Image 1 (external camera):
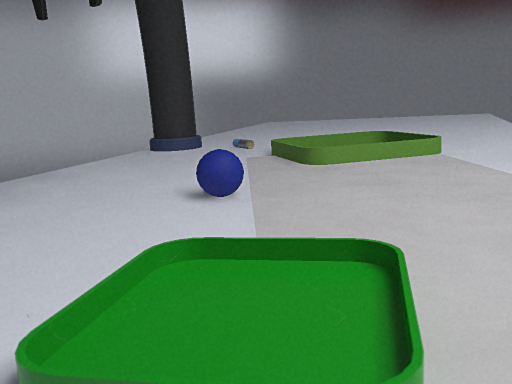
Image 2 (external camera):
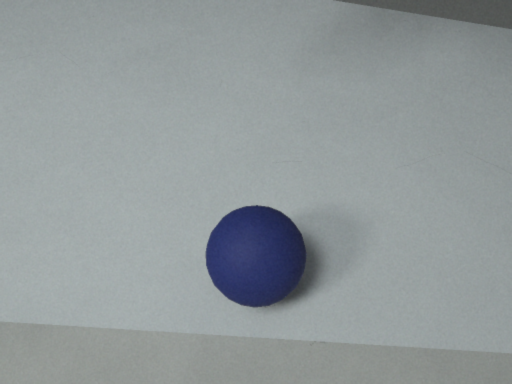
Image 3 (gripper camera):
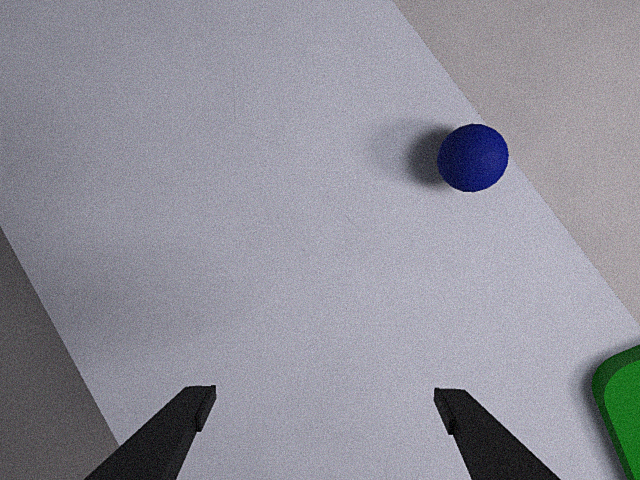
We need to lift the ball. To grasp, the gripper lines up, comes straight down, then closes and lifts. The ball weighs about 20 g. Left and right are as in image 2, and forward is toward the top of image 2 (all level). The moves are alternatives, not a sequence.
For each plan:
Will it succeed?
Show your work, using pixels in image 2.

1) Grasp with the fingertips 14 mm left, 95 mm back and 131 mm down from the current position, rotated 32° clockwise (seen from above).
Open fingertips: [166, 231] and [325, 203]
Their height above the table: 24 mm
Way in: clear.
The fingers overlap it by 9 mm from their tips.
They meet a corner or a slope.
That's too steep for friction to hold.
Answer: No

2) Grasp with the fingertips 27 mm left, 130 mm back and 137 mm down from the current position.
Open fingertips: [136, 361] and [275, 245]
Their height above the table: 18 mm
Way in: a finger hits the ball at [274, 213].
Answer: No

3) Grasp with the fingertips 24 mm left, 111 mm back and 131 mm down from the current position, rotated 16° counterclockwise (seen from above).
Open fingertips: [169, 317] and [263, 193]
Their height above the table: 24 mm
Way in: clear.
The fingers overlap it by 13 mm from their tips.
They meet a corner or a slope.
That's too steep for friction to hold.
Answer: No
